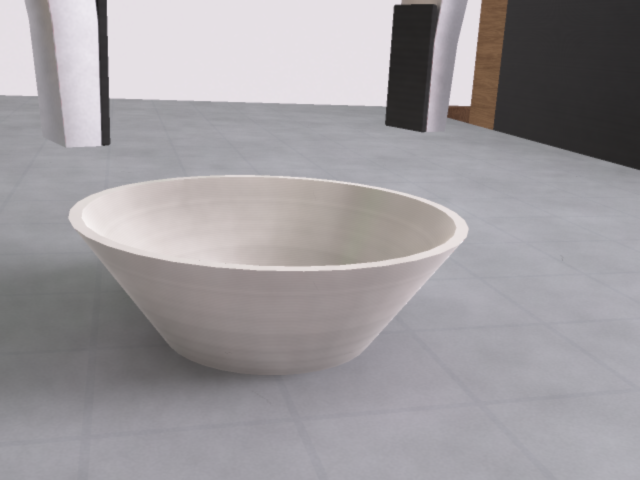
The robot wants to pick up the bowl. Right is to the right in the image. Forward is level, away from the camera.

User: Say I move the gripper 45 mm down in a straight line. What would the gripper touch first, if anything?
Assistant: The bowl
